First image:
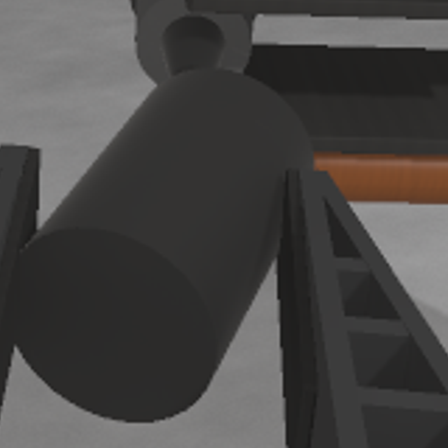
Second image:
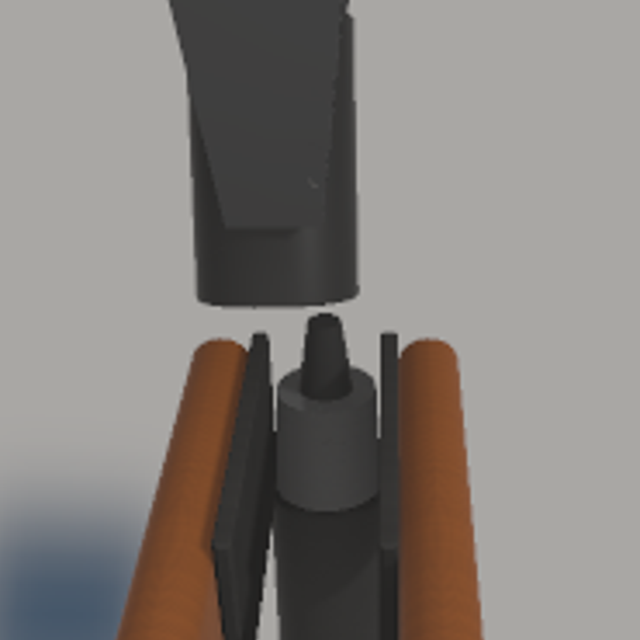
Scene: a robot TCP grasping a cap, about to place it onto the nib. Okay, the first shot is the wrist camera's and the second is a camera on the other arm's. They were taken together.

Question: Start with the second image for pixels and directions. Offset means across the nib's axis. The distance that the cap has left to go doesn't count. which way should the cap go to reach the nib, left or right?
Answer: right
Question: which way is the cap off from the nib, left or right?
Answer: left
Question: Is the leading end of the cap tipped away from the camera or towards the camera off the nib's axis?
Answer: towards
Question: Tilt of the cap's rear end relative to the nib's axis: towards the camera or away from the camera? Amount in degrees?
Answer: 18° away
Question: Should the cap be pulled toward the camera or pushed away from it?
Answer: pushed
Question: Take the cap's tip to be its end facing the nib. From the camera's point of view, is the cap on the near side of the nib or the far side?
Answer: The near side.
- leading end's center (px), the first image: (223, 152)
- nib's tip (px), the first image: (191, 83)
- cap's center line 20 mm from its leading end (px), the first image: (157, 251)
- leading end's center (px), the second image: (278, 297)
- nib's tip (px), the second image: (324, 320)
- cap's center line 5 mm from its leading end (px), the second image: (277, 256)
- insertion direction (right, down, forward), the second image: [0.00, 0.89, 0.45]
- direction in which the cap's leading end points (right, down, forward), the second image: [0.01, 0.99, 0.16]
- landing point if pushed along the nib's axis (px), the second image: (280, 334)
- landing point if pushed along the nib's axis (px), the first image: (223, 129)
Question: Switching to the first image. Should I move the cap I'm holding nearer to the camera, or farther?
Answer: I should move it nearer.
